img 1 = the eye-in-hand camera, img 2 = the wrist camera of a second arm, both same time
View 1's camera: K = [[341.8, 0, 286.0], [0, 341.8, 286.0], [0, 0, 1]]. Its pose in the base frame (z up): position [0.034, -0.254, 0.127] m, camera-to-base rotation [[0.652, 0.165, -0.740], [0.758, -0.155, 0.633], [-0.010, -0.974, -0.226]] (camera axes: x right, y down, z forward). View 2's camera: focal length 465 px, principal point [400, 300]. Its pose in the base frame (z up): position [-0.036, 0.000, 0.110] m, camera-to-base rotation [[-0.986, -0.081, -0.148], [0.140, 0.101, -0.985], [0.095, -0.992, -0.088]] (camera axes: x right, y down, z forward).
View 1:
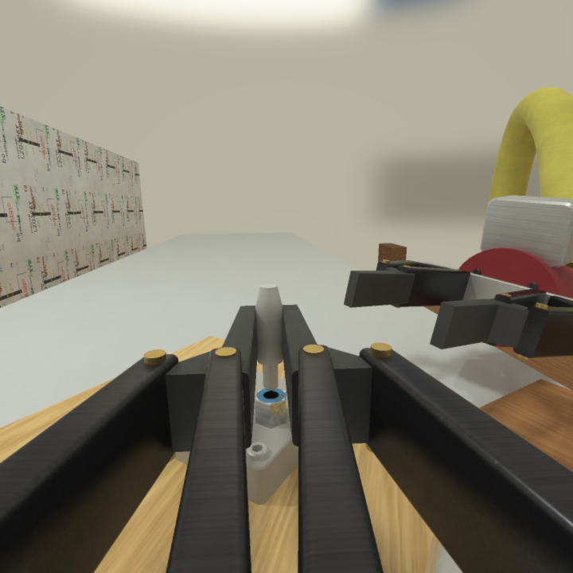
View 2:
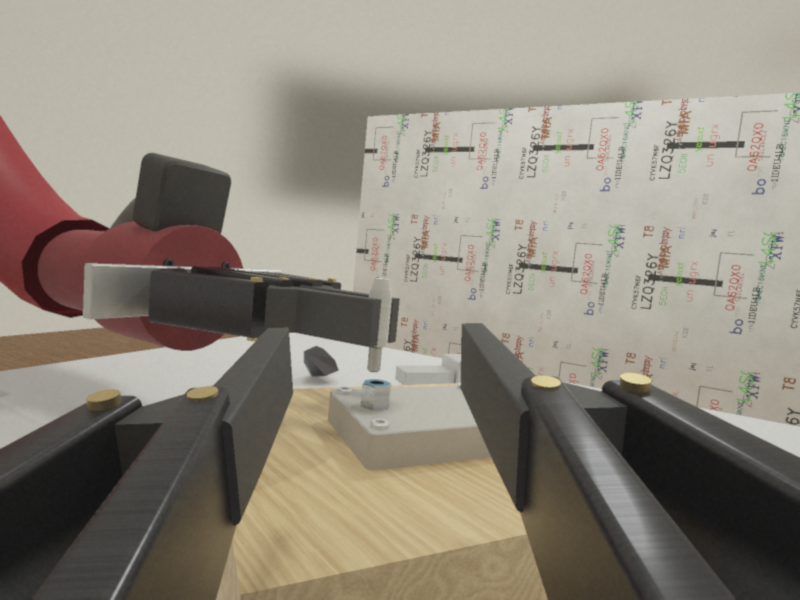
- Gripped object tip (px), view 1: [270, 387]
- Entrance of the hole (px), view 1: [270, 395]
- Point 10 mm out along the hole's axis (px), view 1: [270, 370]
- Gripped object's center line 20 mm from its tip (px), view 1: [269, 336]
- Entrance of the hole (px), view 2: [377, 382]
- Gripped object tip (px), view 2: [373, 371]
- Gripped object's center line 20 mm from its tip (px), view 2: [377, 323]
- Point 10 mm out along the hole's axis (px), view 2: [379, 358]
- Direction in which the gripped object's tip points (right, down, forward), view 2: [-0.09, 0.99, 0.09]
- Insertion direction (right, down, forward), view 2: [-0.09, 0.99, 0.09]
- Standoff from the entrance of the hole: 4.2 mm
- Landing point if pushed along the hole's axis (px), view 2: [372, 381]
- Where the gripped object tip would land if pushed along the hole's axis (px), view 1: [271, 398]

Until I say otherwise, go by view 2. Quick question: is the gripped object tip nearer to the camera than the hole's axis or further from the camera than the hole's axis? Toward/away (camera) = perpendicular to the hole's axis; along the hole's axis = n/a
Further

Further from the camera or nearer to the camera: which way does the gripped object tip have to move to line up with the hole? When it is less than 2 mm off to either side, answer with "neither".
neither

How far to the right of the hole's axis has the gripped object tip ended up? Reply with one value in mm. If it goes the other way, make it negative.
-1.9

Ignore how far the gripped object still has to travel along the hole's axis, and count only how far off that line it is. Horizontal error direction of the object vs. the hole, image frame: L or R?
L
